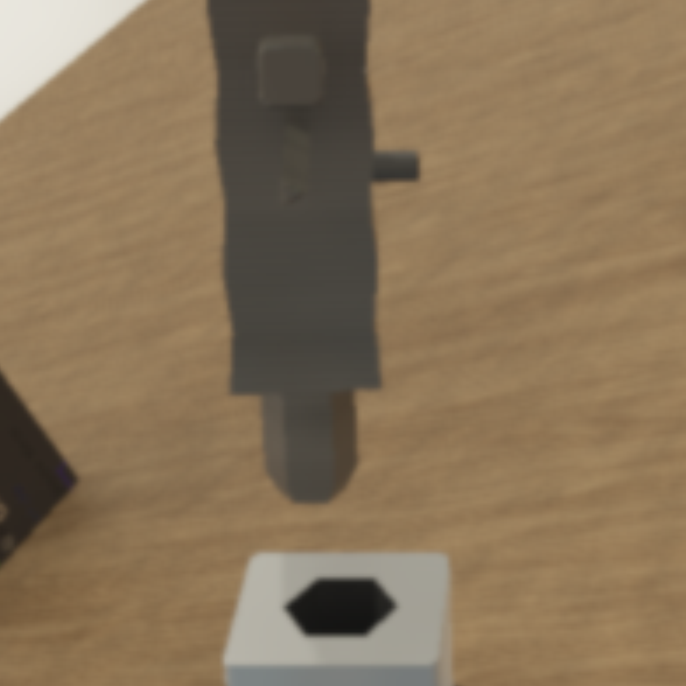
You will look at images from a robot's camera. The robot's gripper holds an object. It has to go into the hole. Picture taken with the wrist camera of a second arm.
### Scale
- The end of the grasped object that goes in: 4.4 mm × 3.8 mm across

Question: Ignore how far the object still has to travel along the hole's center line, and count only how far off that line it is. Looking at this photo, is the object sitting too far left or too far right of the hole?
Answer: It's sitting too far left.
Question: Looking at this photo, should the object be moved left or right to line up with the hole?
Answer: It should be moved right.
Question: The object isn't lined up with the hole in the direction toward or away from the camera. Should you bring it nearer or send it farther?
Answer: Nearer
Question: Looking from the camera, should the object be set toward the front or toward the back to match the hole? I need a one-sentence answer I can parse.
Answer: It should be set toward the front.
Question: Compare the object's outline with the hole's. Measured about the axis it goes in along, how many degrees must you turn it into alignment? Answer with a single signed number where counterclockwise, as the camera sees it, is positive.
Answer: -6 degrees
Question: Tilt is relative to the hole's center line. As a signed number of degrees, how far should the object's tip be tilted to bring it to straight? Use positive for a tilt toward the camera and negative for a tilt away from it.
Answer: -4°
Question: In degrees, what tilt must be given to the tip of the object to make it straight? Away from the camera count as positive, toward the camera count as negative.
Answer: +4°
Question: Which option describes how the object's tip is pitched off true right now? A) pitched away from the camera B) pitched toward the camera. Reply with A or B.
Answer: B
